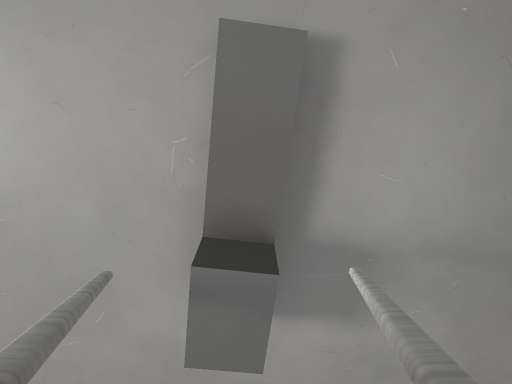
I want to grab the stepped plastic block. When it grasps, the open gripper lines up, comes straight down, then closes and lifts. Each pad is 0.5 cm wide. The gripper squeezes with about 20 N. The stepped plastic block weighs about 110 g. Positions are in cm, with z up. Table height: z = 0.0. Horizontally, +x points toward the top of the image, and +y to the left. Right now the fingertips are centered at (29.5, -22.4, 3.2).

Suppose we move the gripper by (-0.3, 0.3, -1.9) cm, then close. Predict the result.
It's held firmly, and lifts cleanly.

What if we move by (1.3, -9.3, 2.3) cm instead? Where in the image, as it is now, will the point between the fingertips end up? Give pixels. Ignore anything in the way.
(479, 273)

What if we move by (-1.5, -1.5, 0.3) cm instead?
(263, 303)
